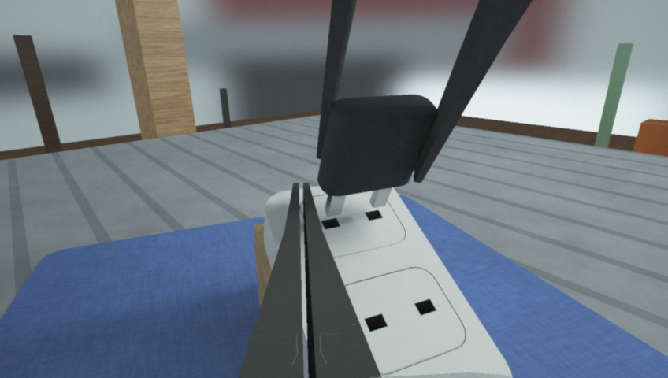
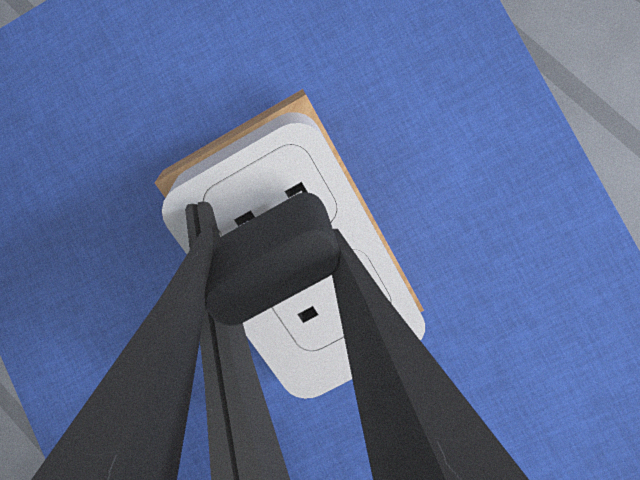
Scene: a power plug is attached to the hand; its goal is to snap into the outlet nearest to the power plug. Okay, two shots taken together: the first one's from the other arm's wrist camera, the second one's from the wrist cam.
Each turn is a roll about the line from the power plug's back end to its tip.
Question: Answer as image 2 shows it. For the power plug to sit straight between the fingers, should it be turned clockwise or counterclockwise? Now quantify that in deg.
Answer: 31° clockwise
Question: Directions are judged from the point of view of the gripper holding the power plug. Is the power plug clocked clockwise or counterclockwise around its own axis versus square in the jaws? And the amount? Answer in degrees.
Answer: 31° counterclockwise
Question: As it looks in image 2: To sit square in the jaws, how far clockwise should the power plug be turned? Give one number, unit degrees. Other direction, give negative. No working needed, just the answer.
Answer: 31
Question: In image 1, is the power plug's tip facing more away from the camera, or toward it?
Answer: away
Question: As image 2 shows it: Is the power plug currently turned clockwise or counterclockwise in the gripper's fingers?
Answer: counterclockwise
